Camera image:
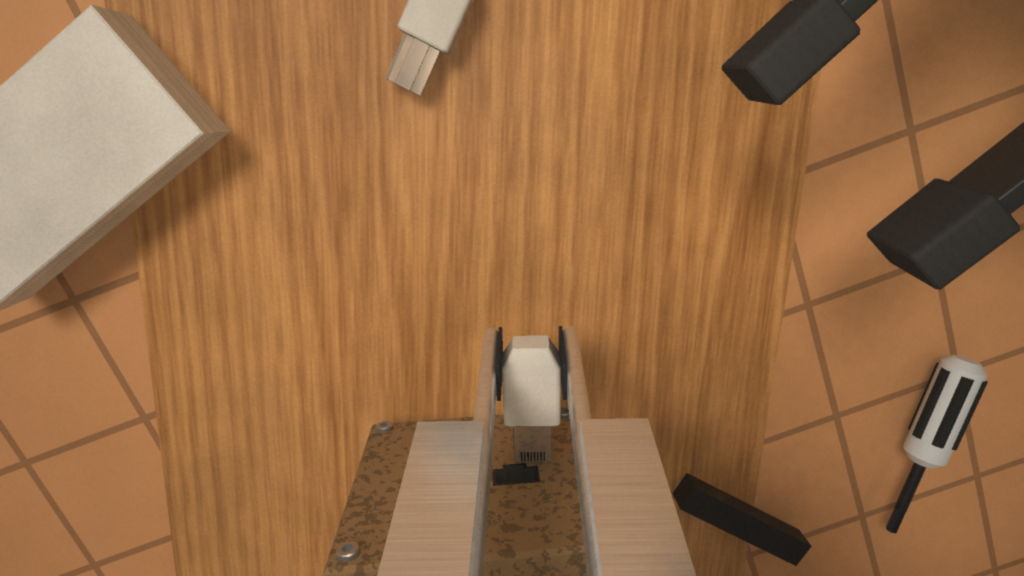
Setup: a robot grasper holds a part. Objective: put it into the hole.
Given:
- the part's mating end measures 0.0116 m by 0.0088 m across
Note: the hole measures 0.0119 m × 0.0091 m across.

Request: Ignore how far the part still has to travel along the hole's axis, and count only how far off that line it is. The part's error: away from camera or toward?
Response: Away from the camera.
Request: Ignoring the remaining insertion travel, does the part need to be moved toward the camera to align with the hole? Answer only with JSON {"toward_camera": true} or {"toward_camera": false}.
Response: {"toward_camera": true}
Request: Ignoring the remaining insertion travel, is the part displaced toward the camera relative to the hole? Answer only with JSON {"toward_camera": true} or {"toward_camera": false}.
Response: {"toward_camera": false}
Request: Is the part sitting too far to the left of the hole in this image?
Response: No
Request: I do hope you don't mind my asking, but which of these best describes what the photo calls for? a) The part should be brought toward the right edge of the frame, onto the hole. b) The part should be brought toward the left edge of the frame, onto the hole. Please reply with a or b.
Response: b
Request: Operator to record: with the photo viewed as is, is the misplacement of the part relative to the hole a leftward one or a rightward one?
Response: Rightward
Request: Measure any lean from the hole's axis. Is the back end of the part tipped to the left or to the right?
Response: right
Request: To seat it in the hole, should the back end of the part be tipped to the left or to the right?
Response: left
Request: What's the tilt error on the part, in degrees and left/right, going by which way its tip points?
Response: 2° left
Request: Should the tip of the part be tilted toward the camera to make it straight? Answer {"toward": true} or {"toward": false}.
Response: {"toward": true}
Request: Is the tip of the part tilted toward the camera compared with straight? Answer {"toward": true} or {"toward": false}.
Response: {"toward": false}
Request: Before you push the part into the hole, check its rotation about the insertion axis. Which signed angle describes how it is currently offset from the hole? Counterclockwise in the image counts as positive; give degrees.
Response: -4°
